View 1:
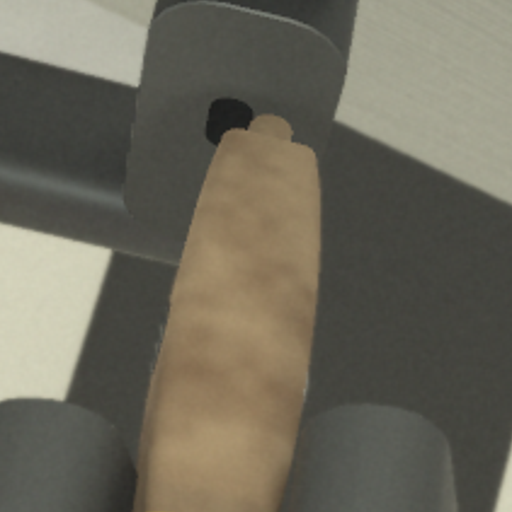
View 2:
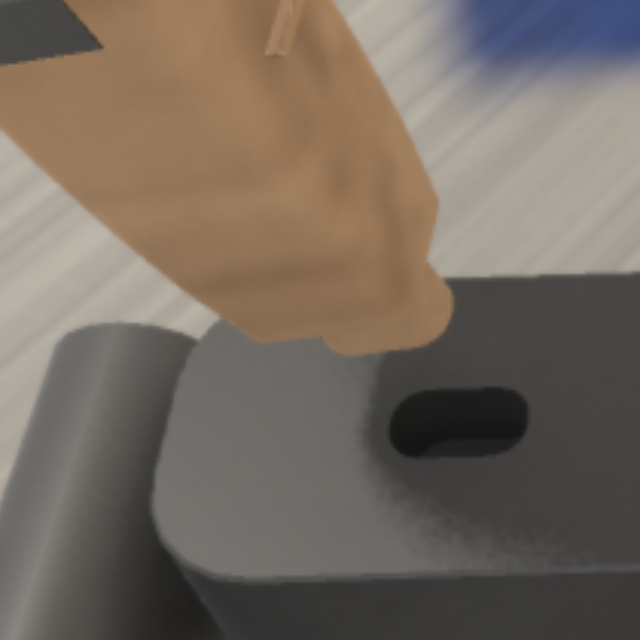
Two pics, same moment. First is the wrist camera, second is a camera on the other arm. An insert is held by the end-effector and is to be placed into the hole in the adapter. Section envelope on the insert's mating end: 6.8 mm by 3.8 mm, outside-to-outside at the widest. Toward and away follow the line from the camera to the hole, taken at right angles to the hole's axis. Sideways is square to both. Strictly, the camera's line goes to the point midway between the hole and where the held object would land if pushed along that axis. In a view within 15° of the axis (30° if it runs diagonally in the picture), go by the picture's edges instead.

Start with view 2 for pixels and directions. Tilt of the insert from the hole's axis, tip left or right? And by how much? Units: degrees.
right, 11°
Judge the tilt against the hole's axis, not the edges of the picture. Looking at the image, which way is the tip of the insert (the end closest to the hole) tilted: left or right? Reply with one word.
right
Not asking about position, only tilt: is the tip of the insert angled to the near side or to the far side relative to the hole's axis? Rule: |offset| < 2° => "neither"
near side
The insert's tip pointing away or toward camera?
toward
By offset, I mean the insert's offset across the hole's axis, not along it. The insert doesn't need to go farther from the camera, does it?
No, it doesn't.
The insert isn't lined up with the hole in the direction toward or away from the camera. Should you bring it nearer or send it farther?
Nearer
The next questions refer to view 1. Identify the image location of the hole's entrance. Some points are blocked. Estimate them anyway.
[229, 123]
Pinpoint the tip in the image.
[266, 143]
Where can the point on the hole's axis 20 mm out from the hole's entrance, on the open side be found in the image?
[191, 293]
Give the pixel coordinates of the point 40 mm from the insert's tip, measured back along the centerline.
[214, 460]
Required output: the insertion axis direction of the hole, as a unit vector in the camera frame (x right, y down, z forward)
[0.02, -0.78, 0.63]
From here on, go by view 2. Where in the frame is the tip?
[392, 321]
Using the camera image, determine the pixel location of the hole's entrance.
[459, 422]
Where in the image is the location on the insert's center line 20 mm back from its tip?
[177, 64]
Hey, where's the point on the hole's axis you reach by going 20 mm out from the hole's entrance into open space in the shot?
[356, 179]
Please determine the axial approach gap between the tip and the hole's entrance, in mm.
4.0 mm
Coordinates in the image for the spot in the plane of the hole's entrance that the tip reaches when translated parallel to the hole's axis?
[410, 364]
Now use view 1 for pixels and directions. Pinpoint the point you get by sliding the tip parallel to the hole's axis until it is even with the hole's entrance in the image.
[272, 112]
